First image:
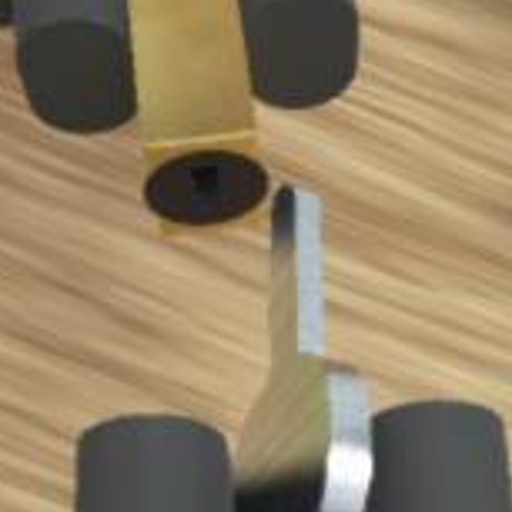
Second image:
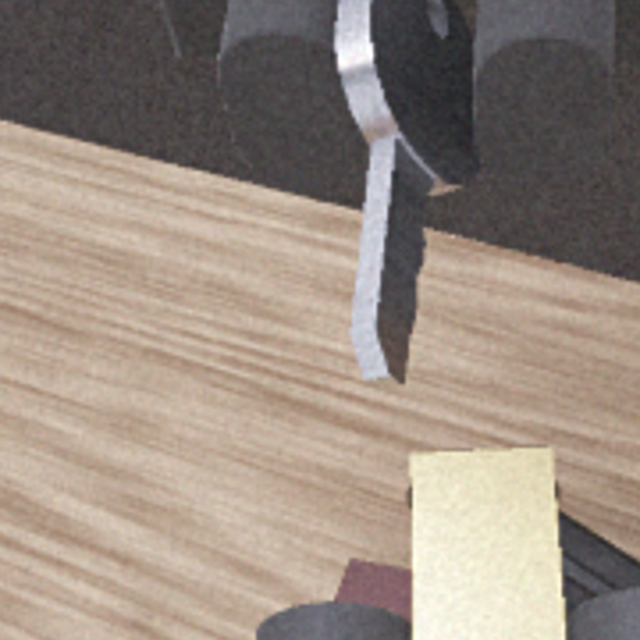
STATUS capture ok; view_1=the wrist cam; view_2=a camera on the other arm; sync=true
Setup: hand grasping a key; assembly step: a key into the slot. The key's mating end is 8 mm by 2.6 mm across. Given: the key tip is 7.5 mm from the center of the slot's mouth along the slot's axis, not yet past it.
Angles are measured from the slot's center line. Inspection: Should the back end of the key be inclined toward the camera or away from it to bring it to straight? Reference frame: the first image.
The back end should be inclined 7° away from the camera.

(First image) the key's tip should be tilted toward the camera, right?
yes

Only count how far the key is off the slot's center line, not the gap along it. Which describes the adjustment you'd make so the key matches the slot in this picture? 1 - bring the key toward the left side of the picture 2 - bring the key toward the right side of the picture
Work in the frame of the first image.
1

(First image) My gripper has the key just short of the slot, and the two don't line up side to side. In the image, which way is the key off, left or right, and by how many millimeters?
Right, 8.5 mm

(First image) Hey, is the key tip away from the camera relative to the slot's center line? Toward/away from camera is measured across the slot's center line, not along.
no

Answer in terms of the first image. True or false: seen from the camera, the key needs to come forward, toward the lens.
False

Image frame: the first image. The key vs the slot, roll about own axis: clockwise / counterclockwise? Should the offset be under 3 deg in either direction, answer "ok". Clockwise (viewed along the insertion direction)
clockwise

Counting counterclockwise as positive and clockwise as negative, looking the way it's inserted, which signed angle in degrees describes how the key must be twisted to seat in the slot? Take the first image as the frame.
28°

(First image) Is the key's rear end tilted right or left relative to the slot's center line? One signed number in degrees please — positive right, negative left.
-6

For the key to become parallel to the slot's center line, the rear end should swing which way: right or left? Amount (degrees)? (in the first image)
right, 6 deg

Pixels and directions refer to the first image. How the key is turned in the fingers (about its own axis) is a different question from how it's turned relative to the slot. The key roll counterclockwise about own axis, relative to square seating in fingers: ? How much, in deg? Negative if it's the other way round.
-27
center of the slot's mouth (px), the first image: (206, 189)
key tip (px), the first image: (288, 194)
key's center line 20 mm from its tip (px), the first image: (291, 354)
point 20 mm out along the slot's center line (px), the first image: (225, 347)
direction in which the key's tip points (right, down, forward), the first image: [0.00, -0.85, 0.53]
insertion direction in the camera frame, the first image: [-0.12, -0.90, 0.43]
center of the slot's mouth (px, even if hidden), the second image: (483, 497)
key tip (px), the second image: (384, 383)
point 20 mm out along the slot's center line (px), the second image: (475, 319)
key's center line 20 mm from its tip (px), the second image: (404, 191)
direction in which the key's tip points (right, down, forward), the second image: [-0.07, 0.95, -0.31]
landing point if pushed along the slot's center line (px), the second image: (385, 456)
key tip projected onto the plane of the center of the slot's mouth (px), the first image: (279, 135)
